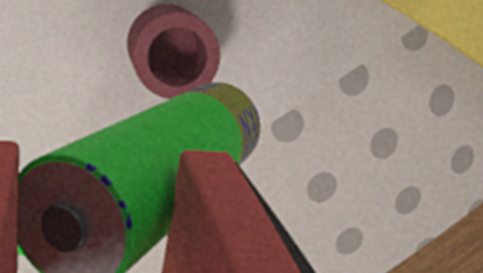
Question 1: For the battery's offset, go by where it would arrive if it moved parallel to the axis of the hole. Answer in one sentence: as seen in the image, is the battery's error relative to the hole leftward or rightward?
Its error is leftward.
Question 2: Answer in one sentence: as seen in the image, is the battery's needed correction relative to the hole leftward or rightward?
Its needed correction is rightward.
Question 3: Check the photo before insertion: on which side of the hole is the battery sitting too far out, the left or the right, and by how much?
The left, 2.0 mm
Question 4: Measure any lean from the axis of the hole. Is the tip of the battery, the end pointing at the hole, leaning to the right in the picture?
Yes
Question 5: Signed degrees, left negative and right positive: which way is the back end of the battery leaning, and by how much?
-32.2°
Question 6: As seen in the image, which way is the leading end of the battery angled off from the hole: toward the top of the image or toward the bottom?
bottom
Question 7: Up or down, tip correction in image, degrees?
Up 3.3°
